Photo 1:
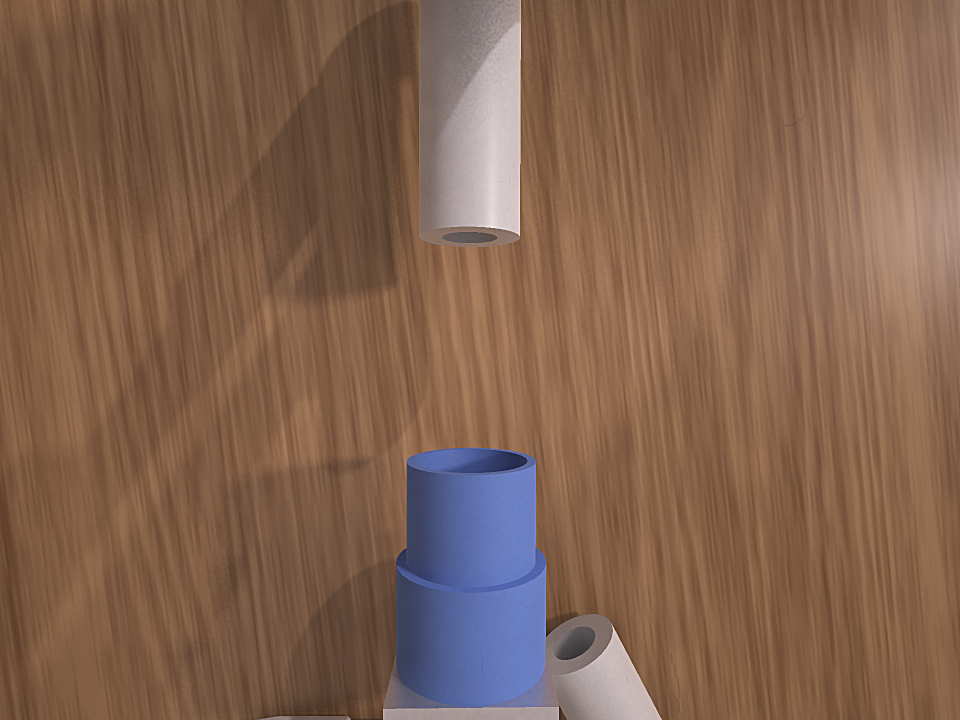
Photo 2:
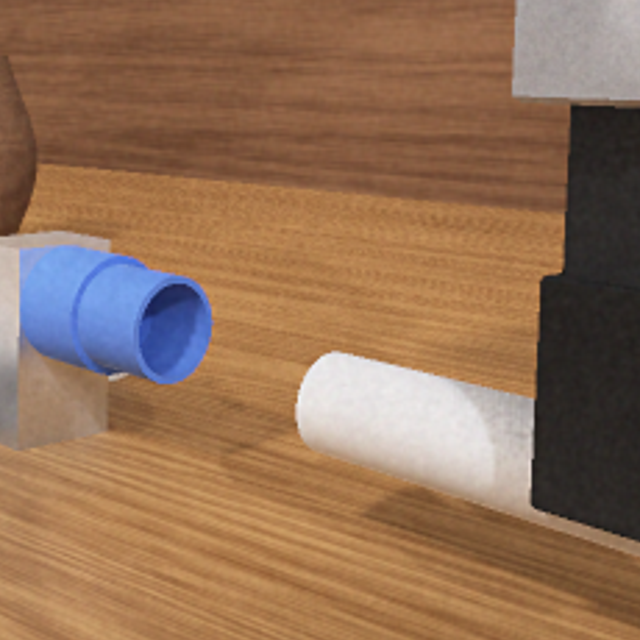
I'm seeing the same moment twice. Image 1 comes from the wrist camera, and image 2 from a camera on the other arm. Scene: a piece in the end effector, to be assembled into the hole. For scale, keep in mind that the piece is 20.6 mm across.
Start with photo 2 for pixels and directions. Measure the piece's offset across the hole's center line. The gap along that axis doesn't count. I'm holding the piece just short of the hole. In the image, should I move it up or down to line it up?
up

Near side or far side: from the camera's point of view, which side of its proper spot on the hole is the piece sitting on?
Far side

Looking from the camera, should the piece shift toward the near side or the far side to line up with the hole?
Near side

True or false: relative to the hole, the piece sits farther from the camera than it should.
True
